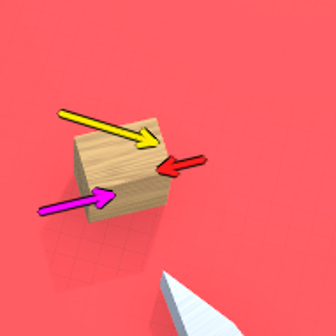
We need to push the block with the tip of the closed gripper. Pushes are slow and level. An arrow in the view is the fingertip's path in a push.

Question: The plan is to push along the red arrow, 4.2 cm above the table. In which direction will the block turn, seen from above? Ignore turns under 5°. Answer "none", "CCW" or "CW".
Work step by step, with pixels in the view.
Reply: The push goes from (203, 159) to (160, 169).
In the view, it goes mostly left.
The center of mass is at (121, 171). Projected to the push's height, it's at (122, 161).
The push's line passes below the center of mass.
Pushing left, below the center of mass, turns it clockwise.
Answer: CW
